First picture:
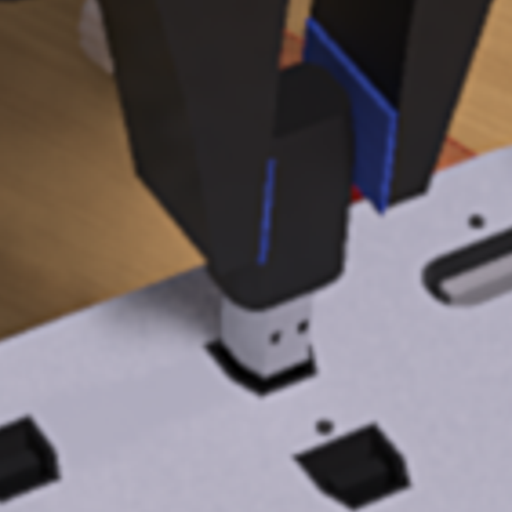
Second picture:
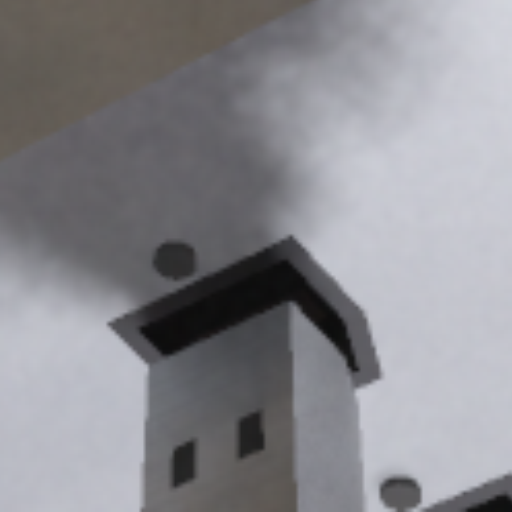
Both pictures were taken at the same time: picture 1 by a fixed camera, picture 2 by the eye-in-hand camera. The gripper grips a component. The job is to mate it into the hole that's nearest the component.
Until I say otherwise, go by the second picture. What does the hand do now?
It's lined up and straight, so guide it straight in.
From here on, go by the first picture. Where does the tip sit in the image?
(268, 347)
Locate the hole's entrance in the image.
(266, 357)
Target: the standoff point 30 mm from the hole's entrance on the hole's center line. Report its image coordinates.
(281, 158)
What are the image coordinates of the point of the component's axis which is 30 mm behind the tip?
(284, 147)
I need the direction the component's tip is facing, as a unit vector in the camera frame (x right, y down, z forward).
[-0.03, 0.72, 0.69]
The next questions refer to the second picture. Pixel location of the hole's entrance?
(259, 343)
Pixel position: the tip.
(263, 375)
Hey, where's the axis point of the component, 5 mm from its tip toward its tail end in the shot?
(265, 481)
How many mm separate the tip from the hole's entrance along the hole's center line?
1.6 mm
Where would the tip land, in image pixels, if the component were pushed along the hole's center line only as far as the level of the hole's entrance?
(263, 344)
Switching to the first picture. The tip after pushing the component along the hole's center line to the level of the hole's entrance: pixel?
(268, 358)
